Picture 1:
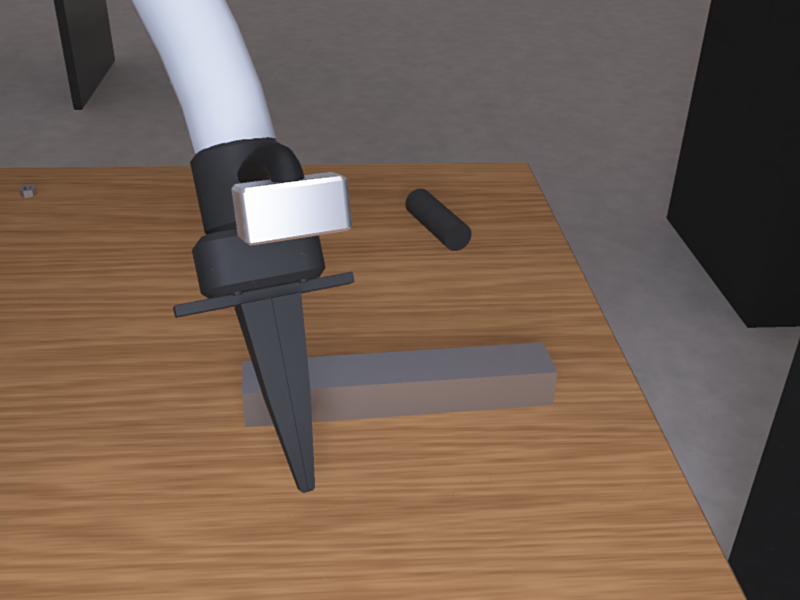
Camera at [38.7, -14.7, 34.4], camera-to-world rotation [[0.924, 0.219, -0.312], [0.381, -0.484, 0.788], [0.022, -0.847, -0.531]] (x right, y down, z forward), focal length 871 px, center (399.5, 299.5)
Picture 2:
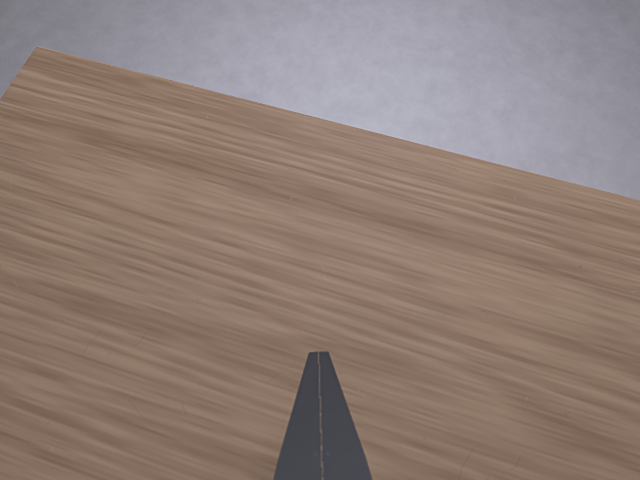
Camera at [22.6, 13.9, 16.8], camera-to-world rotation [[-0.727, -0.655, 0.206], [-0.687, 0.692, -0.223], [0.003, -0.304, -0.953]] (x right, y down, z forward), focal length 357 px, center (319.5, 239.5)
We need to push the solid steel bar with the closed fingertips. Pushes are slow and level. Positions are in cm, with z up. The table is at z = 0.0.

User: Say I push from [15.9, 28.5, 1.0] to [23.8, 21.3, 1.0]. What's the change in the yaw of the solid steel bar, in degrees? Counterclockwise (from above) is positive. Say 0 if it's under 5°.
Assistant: 33
